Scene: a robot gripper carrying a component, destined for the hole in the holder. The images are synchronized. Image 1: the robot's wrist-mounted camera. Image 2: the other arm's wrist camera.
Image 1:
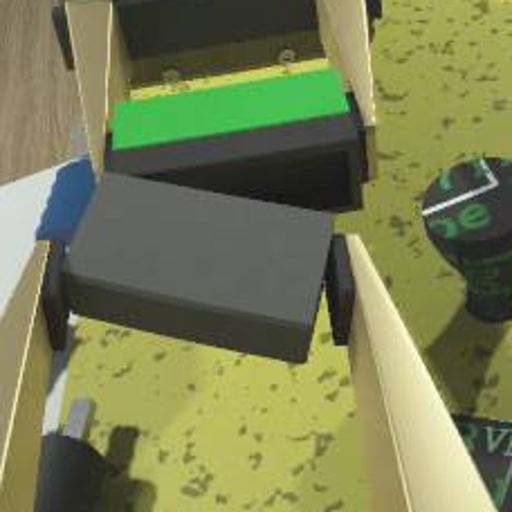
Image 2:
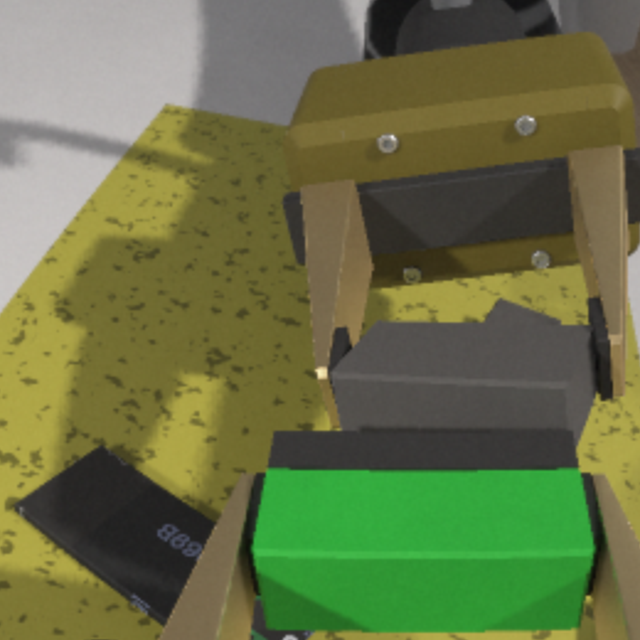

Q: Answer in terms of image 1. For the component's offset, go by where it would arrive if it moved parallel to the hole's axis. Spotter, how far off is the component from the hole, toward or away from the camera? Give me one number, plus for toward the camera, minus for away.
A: +4 mm
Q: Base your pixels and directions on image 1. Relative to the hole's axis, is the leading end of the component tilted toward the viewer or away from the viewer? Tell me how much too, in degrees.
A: Toward, 10.1°
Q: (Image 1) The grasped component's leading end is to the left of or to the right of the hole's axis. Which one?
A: Left
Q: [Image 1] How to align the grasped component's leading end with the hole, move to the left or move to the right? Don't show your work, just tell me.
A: Right
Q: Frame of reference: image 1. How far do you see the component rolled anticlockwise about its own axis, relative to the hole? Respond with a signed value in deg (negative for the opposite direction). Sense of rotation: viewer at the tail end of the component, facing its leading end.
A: -8.9
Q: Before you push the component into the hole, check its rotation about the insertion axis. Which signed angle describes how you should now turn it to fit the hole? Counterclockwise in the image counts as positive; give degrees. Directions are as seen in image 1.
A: +8.9°
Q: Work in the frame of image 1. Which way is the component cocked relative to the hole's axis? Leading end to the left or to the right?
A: Right
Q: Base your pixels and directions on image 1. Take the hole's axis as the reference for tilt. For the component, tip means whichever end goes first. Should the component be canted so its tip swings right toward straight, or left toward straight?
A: Left
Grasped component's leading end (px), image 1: (218, 213)
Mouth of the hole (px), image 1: (241, 196)
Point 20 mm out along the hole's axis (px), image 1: (249, 266)
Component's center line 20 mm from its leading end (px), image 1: (189, 300)
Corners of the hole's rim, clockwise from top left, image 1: (123, 185), (348, 149), (353, 204), (139, 238)
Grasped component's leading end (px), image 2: (448, 414)
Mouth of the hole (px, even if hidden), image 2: (423, 472)
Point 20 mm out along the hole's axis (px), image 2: (423, 398)
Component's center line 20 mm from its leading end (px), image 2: (480, 364)
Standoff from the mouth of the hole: 10 mm
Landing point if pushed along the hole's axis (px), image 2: (449, 451)
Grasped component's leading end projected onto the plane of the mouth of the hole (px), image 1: (215, 181)
